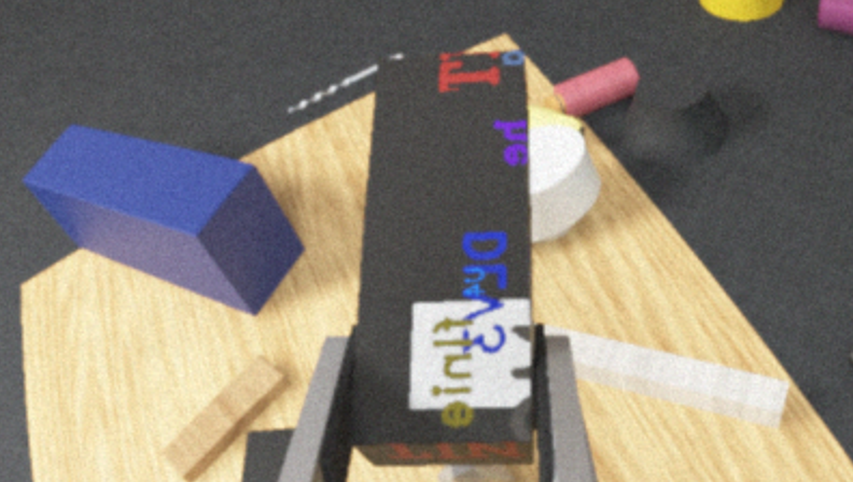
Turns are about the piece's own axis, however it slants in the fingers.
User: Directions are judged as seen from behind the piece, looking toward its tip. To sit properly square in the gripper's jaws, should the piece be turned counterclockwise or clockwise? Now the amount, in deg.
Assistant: clockwise, 5°
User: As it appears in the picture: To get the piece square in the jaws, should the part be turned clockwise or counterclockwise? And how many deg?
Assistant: clockwise, 5°
